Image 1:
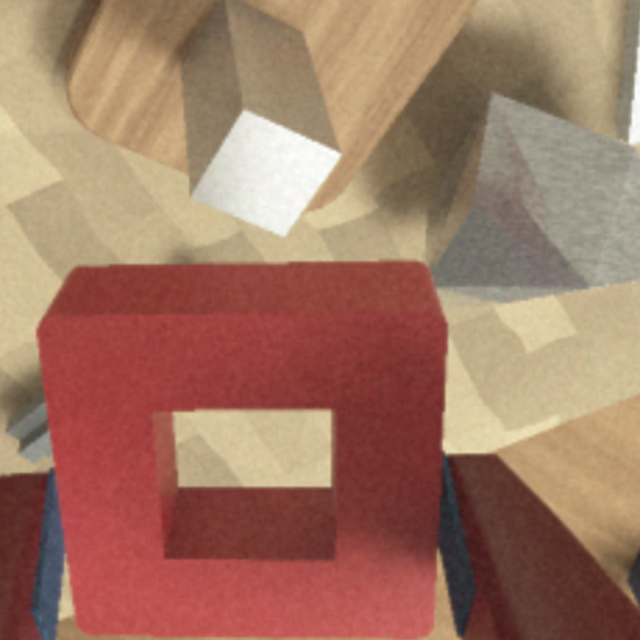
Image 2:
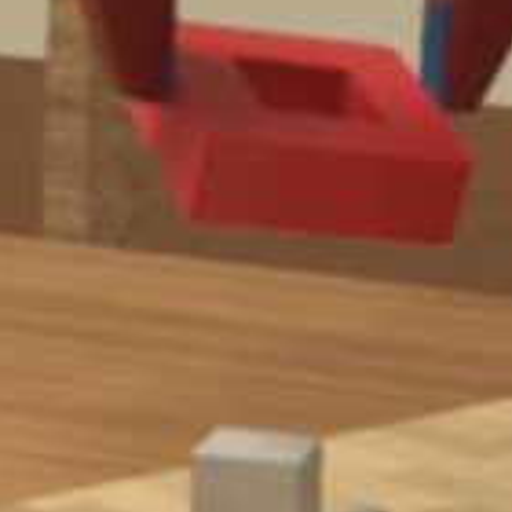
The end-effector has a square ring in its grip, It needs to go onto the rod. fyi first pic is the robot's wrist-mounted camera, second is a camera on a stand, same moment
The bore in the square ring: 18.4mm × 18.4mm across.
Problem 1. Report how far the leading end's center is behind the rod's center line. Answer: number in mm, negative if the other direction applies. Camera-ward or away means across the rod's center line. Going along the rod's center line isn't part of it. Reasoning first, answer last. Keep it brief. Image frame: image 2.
Image 2: leading end at (285, 172), rod at (258, 445)
Image 1: leading end at (252, 420), rod at (265, 176)
Let g be the gap along the axis, d the offset away from image 2's camera, and s the offset to the right in image 2
s ≈ 2.6 mm
In image 2 it looks 39.5 mm out along the axis: 0.97 g + 0.25 d = 39.5
In image 1 it looks 27.5 mm out along the axis: 0.55 g + 0.75 d - 0.37 s = 27.5
Solving: g = 38.2 mm, d = 10.0 mm
=> 10.0

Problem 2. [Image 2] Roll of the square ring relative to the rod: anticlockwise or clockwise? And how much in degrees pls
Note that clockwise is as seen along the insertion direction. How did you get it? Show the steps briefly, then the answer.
Across its leading end, its midline runs from (154, 158) to (412, 185)
Matched to the rod, that would run from (156, 128) to (415, 216)
So it's rolled about 31° anticlockwise
=> anticlockwise, 31°

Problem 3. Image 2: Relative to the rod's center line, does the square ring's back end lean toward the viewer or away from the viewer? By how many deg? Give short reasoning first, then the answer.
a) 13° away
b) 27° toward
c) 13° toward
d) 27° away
If it were straight, the square ring would be seen about 80° from end-on
It's seen about 67° from end-on
Its back end leans 80 - 67 = 13° toward the viewer, so its leading end points away from the viewer
=> c

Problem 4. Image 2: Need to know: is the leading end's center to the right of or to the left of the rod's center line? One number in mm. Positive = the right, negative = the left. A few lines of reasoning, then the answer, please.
Leading end at (285, 172), rod at (258, 445)
Gap along the axis ≈ 38.2 mm
Pushed straight on, it lands at (276, 428)
Its miss has a component of 17.8 px to the right
Scale that way ≈ 6.88 px/mm
Offset = 17.8 / 6.88 = 2.6 mm
=> 2.6

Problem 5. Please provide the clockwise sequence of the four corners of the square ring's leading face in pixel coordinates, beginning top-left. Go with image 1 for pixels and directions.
(64, 264), (431, 259), (419, 560), (99, 558)

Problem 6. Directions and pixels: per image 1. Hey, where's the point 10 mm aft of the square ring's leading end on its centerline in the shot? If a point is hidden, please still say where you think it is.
(247, 469)

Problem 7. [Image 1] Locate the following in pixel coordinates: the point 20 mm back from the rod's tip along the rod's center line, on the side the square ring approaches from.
(281, 262)

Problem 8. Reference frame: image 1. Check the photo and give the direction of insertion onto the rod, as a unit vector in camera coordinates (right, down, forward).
[-0.08, -0.63, 0.77]

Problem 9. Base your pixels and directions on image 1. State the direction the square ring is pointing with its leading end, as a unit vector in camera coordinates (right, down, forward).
[0.06, -0.39, 0.92]

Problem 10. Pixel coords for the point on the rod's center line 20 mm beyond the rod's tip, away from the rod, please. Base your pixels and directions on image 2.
(262, 309)

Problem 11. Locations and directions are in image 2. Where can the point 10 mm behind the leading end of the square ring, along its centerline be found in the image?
(301, 110)

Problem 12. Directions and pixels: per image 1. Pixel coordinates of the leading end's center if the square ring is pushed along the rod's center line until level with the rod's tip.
(228, 229)

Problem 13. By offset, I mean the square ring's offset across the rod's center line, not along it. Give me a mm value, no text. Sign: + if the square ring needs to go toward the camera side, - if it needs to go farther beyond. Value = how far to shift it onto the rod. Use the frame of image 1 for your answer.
8.2

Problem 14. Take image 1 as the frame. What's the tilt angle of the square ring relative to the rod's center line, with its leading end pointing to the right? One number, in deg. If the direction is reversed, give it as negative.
6

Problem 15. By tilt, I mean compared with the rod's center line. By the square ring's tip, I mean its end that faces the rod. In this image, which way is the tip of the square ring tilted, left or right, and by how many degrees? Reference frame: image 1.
Right, 6 degrees
